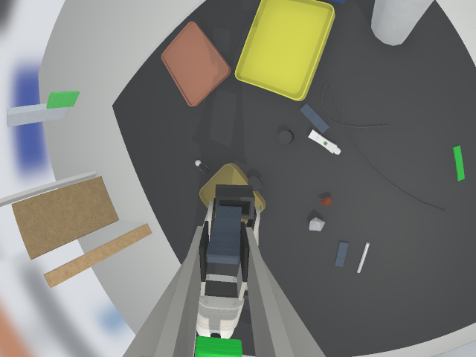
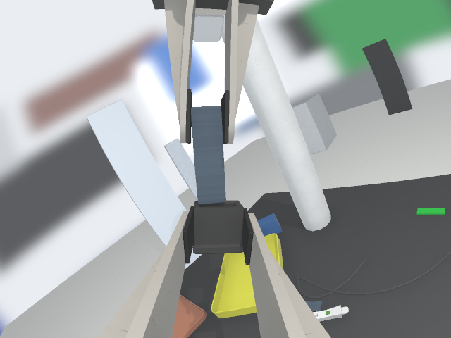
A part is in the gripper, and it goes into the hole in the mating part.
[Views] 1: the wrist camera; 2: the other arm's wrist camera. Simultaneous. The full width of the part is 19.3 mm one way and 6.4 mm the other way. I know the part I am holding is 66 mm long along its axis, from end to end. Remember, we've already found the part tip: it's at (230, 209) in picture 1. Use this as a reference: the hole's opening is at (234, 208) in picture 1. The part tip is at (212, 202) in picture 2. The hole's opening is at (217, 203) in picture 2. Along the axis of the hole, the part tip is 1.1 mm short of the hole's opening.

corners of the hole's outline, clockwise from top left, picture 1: (220, 201), (250, 201), (249, 214), (220, 214)
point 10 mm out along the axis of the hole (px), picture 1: (235, 212)
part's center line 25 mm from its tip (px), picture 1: (227, 224)
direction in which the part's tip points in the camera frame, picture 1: [0.03, -0.32, 0.95]
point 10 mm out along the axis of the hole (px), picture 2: (218, 190)
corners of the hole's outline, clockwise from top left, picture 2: (200, 201), (233, 201), (236, 205), (200, 206)
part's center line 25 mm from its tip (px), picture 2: (209, 167)
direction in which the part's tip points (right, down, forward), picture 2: [0.05, 0.98, 0.21]
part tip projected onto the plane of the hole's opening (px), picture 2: (212, 204)
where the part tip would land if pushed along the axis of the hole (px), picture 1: (230, 208)

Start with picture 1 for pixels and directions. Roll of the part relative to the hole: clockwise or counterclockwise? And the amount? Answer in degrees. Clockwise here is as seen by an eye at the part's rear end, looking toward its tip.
1° counterclockwise

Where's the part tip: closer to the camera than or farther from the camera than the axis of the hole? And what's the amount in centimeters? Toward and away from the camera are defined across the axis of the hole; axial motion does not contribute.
0.0 cm

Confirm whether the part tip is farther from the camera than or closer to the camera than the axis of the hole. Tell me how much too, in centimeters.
0.0 cm

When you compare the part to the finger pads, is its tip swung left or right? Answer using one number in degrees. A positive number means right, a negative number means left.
+5

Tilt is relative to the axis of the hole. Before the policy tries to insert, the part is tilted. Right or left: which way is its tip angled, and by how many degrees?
Right, 5 degrees

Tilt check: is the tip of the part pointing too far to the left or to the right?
right

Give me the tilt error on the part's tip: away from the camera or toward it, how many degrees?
Toward the camera, 5°

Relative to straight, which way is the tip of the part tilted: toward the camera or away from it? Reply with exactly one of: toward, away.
toward

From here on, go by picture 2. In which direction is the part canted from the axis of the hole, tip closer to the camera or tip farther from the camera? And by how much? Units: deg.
6° farther
